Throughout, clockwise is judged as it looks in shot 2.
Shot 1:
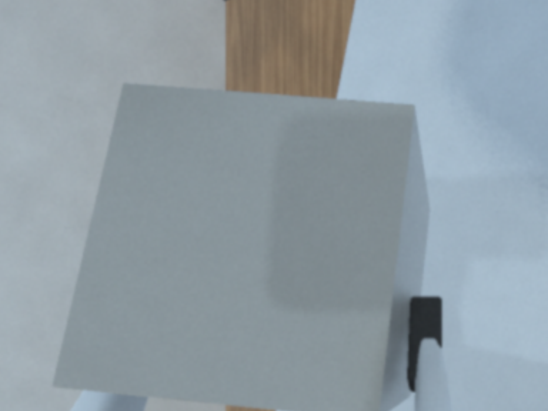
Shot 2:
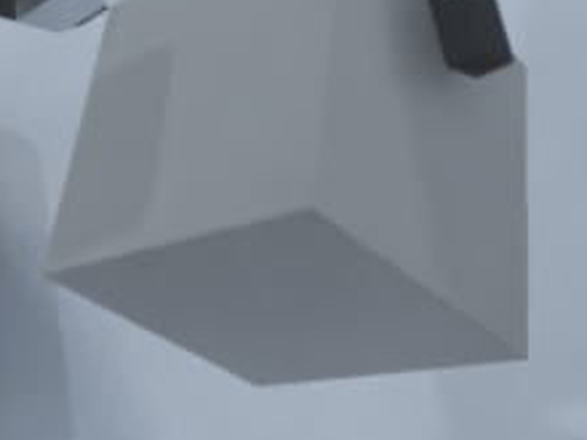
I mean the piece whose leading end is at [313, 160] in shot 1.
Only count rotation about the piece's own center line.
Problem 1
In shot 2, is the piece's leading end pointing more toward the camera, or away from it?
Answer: toward
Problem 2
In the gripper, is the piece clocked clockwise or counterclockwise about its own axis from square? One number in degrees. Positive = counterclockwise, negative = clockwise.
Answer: -1
